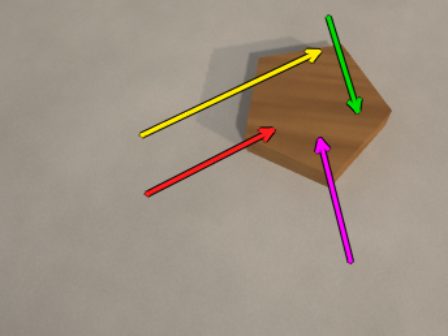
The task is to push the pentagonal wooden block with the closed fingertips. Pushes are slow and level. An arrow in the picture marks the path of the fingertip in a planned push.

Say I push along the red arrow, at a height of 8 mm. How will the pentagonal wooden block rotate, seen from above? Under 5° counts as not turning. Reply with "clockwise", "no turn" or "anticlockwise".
no turn

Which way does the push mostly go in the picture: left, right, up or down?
right

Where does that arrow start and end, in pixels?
From (147, 194) to (272, 130)
